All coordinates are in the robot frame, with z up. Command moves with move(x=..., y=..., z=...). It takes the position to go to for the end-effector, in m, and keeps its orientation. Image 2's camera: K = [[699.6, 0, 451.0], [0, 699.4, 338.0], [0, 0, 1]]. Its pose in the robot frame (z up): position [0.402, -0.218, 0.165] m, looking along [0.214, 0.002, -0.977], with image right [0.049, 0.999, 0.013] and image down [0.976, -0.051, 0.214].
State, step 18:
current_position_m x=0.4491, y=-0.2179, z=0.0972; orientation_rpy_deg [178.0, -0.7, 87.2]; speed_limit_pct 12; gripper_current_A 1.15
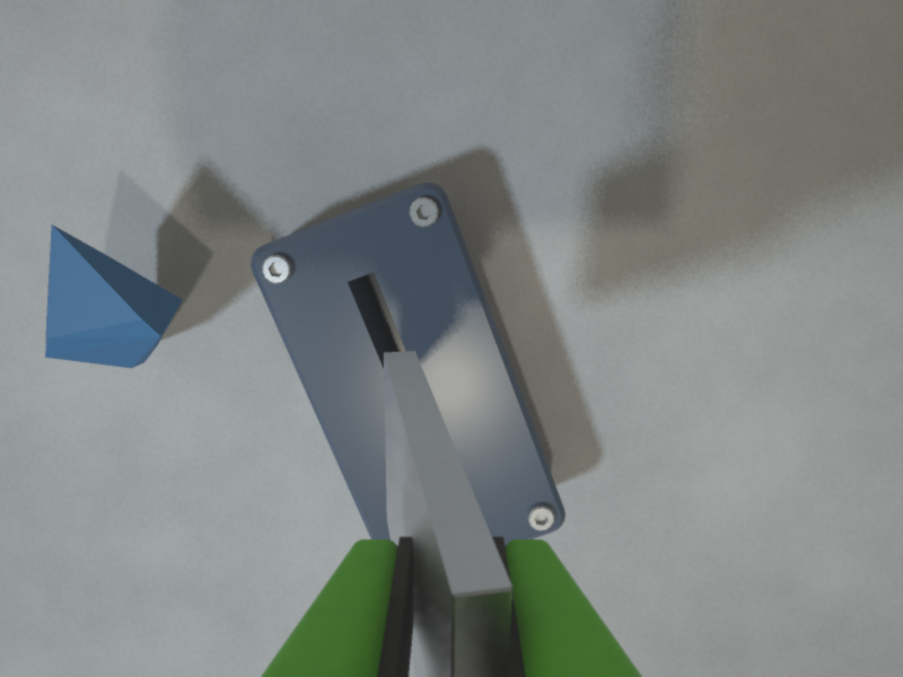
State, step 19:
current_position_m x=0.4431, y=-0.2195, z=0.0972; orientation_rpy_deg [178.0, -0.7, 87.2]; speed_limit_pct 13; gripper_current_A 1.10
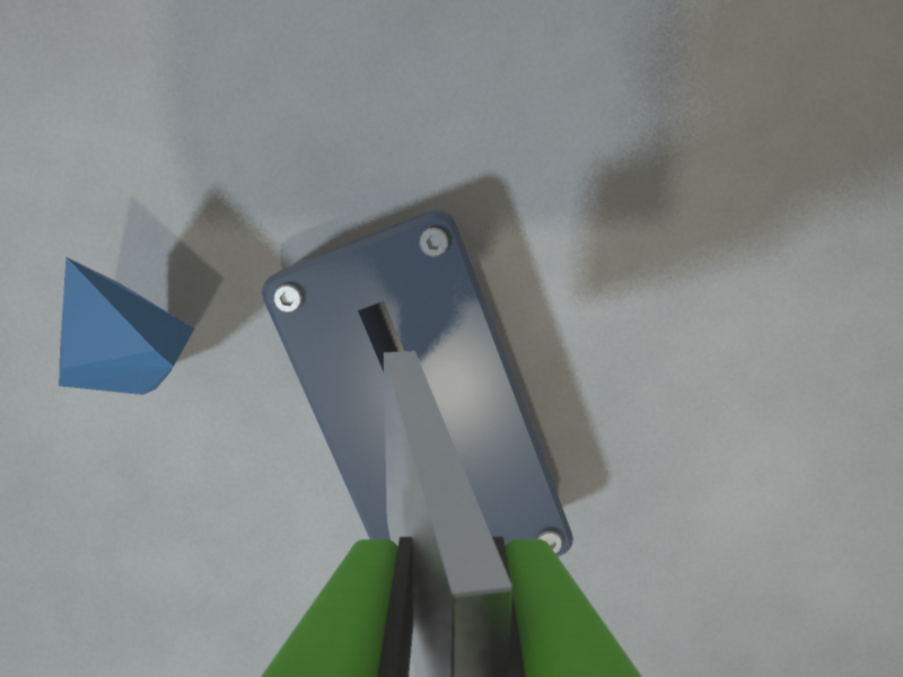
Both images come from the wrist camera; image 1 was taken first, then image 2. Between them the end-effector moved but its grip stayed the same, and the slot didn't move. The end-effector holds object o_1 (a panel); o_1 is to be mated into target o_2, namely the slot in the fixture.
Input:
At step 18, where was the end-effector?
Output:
x=0.4491, y=-0.2179, z=0.0972

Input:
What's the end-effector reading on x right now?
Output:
0.4431 m
